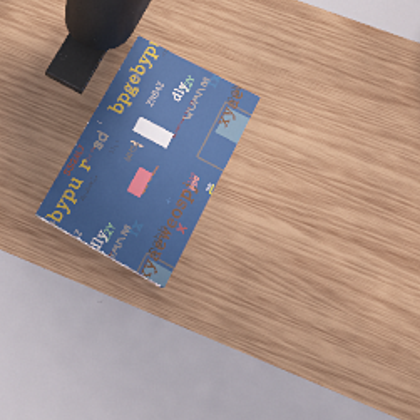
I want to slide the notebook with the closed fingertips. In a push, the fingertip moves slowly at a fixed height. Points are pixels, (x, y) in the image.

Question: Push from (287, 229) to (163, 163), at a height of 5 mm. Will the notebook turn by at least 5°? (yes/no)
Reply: no
